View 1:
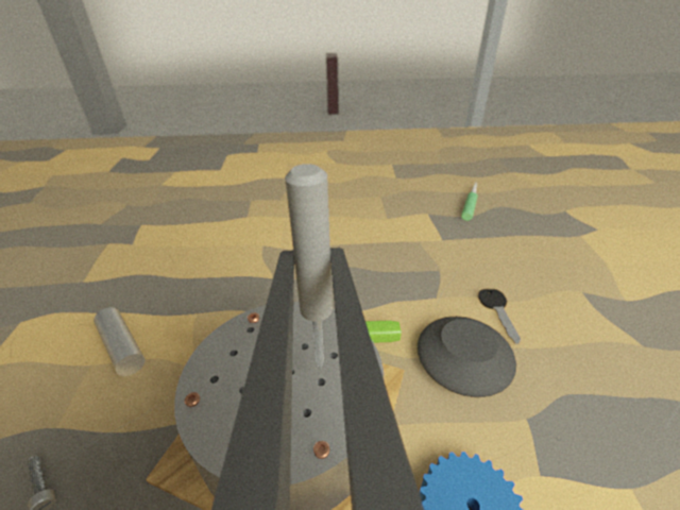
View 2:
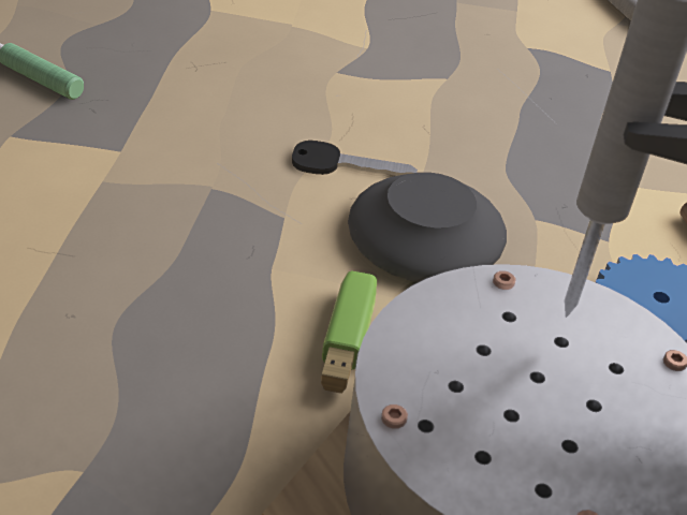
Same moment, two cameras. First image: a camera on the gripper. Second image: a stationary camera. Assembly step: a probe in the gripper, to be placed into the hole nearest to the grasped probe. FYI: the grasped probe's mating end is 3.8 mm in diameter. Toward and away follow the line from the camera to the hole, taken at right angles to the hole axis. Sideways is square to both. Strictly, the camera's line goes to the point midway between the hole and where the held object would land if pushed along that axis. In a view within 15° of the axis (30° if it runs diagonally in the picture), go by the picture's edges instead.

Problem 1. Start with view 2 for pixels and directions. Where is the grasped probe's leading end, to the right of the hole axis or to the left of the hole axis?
left
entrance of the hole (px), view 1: (321, 382)
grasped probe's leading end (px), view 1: (320, 367)
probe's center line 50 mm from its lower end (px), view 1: (314, 285)
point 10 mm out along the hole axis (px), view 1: (320, 369)
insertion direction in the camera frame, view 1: [0.01, 0.80, 0.60]
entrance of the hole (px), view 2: (561, 342)
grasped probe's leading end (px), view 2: (566, 316)
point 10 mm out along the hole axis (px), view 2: (570, 316)
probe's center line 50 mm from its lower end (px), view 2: (616, 165)
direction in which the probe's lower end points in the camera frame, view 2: [-0.08, 0.75, 0.66]
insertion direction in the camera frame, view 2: [-0.08, 0.75, 0.66]
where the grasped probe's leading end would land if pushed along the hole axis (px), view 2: (558, 341)
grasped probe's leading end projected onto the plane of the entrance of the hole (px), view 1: (321, 380)

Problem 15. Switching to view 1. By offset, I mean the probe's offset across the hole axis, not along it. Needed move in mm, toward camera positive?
0.9 mm

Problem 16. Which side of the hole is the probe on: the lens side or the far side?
the far side
